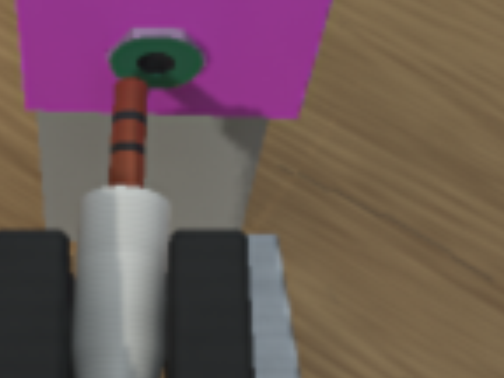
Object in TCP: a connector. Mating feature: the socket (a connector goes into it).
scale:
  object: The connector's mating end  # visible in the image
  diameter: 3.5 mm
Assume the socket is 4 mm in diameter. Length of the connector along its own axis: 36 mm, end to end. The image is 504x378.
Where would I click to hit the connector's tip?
(131, 83)

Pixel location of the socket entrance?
(156, 63)

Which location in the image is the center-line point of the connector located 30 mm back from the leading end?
(117, 364)

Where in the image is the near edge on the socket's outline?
(156, 52)

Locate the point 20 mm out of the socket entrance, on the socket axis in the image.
(154, 237)

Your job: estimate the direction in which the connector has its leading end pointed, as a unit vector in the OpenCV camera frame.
[0.04, -0.90, 0.43]

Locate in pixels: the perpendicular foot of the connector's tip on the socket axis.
(155, 83)

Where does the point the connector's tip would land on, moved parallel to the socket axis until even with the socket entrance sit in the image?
(131, 62)

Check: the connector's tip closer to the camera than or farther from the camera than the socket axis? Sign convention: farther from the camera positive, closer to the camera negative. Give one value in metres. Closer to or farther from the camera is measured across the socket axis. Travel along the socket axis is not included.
0.000

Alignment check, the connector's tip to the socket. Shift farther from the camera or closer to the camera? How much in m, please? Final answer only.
0.000 m

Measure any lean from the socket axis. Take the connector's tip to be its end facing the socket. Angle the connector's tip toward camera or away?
away

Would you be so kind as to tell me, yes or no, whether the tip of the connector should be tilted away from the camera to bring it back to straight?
Yes
